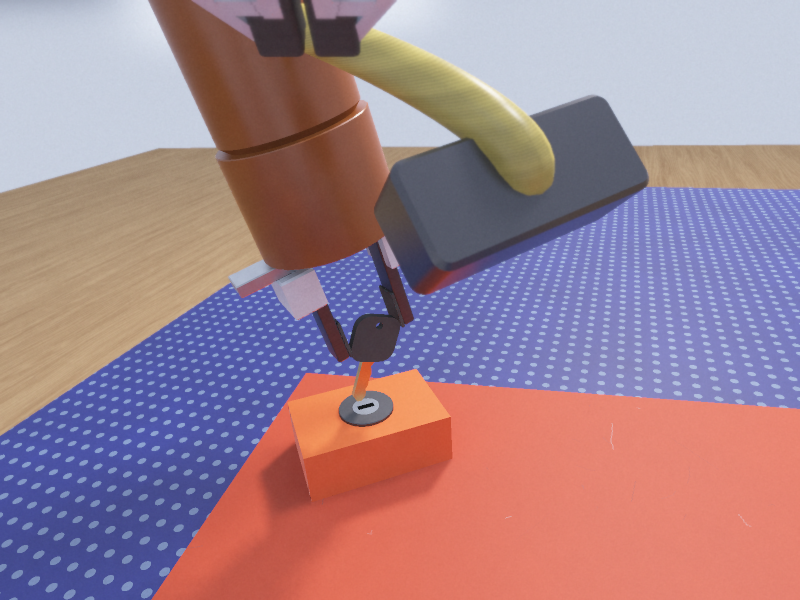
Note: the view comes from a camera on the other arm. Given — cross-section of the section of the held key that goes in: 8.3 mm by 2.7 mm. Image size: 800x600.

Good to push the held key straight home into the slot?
No. Swing the held key's rear end 20 degrees to the left and 5 degrees nearer to the camera, pivoting on its bottom. Twist it 9 degrees clockwise, as seen from its rear end. Shift the held key 3.6 mm to the right. Then slide it straight in.
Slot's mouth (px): [365, 406]
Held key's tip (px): [358, 399]
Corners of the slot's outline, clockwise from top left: [357, 406], [372, 402], [374, 405], [358, 410]
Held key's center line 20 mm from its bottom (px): [366, 366]
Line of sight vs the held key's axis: 62 degrees
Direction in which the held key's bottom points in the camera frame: [-0.25, 0.92, 0.30]
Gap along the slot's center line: 5.1 mm
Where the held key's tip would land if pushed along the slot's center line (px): [359, 407]
